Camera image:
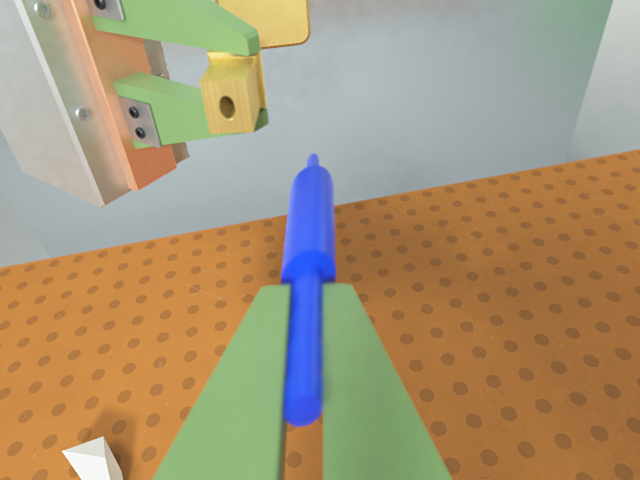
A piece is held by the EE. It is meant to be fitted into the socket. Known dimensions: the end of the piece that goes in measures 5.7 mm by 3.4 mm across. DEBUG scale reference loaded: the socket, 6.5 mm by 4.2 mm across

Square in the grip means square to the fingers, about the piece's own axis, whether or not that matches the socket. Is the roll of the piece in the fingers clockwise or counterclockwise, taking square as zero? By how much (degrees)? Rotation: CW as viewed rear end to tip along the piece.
clockwise, 16°
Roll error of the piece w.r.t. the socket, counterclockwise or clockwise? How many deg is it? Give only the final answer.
clockwise, 16°
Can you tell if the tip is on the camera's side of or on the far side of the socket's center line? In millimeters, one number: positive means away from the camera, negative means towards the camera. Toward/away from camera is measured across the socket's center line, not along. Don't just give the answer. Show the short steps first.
Tip at (312, 159), socket at (227, 107)
Gap along the axis ≈ 1.5 mm
Pushed straight in, it lands at (312, 157)
Its miss has a component of 28.7 px away from the camera
Scale that way ≈ 3.29 px/mm
Offset = 28.7 / 3.29 = 8.7 mm
Answer: 8.7
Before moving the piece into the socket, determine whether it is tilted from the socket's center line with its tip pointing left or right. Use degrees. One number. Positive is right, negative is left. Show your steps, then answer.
Tip at (312, 159)
50 mm back along its center line: (308, 282)
If it were straight, that would be at (308, 282)
The difference has a component of 0.0 px right
At about 4.91 px/mm, that's 0.0 / 4.91 = 0.0 mm
Its rear end leans asin(0.0 / 50) = 0° that way
Answer: 0
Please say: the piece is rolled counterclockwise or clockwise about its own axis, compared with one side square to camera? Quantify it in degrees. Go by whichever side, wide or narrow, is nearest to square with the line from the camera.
clockwise, 11°
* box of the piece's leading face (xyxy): [308, 153, 317, 166]
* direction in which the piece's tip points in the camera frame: [-0.01, -0.64, 0.77]
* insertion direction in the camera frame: [-0.01, -0.64, 0.77]
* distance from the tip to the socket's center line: 27.0 mm
